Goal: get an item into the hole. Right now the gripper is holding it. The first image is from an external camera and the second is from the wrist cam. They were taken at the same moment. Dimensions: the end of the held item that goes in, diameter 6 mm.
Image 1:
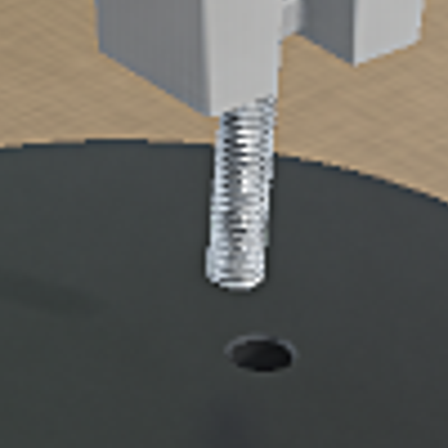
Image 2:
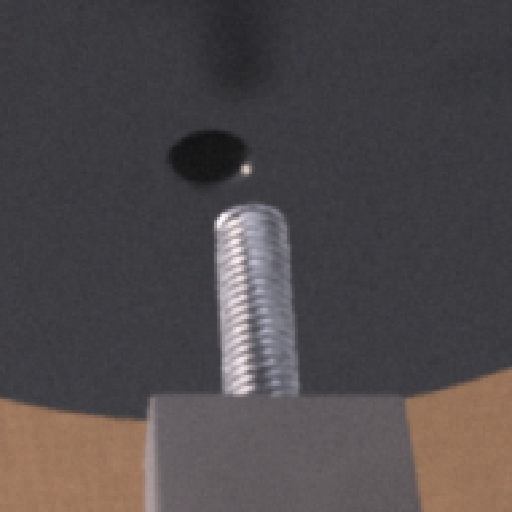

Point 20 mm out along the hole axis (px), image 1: (271, 187)
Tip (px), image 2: (250, 224)
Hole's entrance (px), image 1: (261, 352)
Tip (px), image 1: (235, 276)
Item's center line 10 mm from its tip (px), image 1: (241, 192)
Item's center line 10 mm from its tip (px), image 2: (256, 321)
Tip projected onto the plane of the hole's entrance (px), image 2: (245, 148)
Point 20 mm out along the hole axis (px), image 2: (219, 346)
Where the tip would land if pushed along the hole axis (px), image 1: (231, 345)
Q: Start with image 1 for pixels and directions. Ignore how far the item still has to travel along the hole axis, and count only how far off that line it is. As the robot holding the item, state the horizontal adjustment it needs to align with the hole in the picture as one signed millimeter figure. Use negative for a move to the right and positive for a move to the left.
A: -3 mm
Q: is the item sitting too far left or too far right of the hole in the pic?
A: too far left
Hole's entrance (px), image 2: (209, 161)
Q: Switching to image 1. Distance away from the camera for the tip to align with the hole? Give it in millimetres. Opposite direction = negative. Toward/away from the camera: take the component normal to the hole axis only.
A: -1
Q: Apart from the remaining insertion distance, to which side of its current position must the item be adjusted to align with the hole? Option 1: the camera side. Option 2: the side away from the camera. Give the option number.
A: 1
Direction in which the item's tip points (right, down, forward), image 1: [-0.06, 0.80, 0.60]
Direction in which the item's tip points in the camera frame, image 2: [0.00, -0.88, 0.47]
